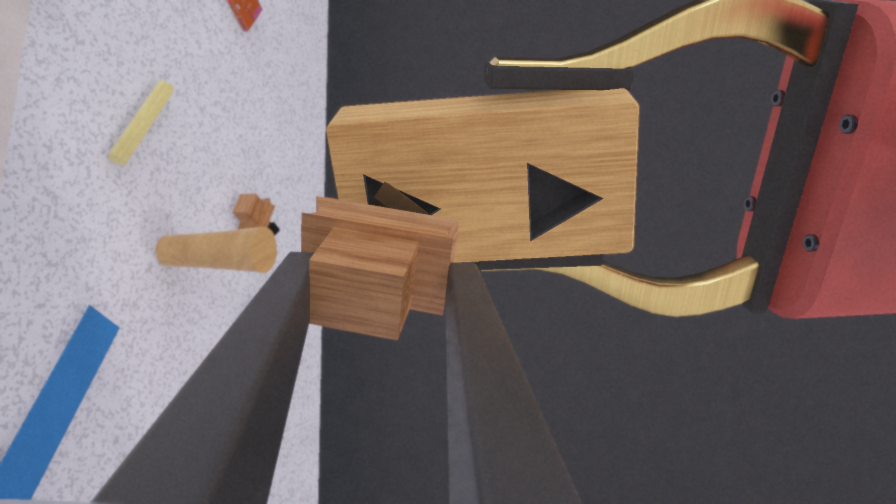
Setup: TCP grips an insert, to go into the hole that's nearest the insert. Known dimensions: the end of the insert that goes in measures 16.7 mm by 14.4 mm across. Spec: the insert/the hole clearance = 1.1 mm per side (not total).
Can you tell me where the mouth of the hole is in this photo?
(393, 212)
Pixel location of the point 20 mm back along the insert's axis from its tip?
(383, 246)
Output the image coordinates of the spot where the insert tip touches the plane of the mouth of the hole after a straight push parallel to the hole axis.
(403, 208)
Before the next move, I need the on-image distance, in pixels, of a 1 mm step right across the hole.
3.9
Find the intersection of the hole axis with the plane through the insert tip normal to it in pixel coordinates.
(392, 215)
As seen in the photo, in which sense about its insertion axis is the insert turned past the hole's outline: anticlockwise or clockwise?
clockwise
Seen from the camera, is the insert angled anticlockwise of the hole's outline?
No
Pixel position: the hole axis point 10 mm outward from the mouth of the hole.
(388, 228)
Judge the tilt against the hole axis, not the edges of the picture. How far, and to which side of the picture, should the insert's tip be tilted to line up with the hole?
6° to the left
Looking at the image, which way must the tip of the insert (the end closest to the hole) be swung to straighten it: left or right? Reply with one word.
left
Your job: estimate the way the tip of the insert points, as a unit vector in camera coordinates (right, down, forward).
[0.14, -0.44, 0.89]
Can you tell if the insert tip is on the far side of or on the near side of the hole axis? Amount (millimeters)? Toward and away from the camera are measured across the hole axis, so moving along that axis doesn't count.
2 mm to the near side
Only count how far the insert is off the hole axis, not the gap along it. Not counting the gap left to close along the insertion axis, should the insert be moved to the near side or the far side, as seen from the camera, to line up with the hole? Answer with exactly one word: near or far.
far
